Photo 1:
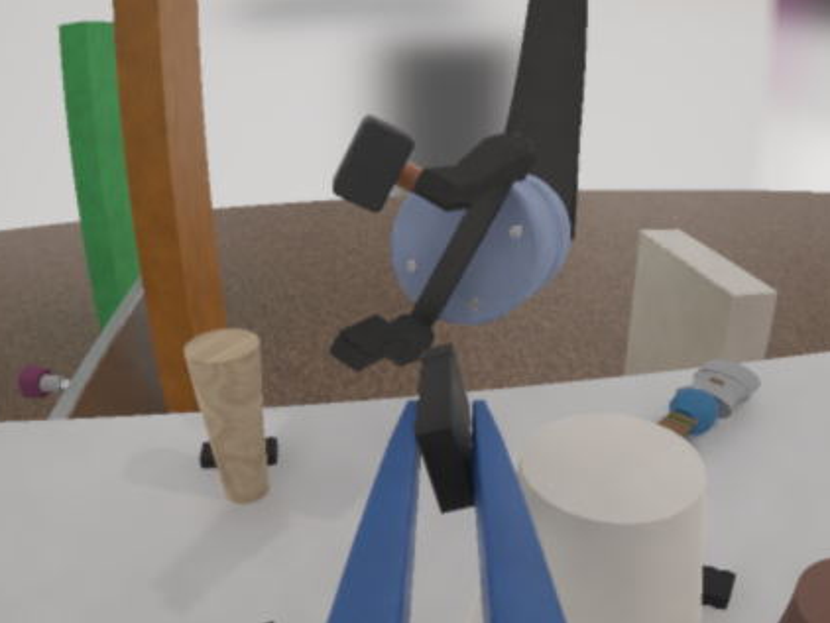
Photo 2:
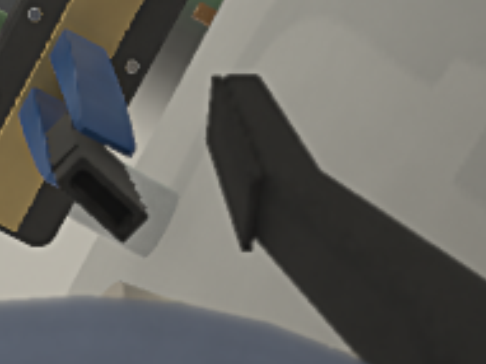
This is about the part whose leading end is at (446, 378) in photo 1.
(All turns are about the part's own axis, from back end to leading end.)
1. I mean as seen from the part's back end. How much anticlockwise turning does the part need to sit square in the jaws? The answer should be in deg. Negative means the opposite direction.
-15
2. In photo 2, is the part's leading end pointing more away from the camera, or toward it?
toward
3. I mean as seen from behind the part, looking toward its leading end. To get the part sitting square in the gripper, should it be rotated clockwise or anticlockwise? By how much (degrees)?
clockwise, 15°
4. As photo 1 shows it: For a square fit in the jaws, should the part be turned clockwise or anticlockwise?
clockwise
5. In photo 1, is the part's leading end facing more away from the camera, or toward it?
away
